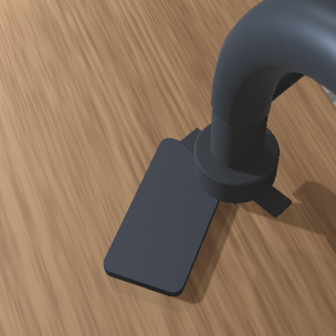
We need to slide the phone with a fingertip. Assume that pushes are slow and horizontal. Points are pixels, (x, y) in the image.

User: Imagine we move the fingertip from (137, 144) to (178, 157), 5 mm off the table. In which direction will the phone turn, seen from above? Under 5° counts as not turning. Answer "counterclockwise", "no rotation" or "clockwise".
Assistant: clockwise

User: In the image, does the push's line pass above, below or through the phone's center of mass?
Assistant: Above it

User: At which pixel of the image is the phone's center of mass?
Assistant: (171, 212)

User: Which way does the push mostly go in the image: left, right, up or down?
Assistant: right
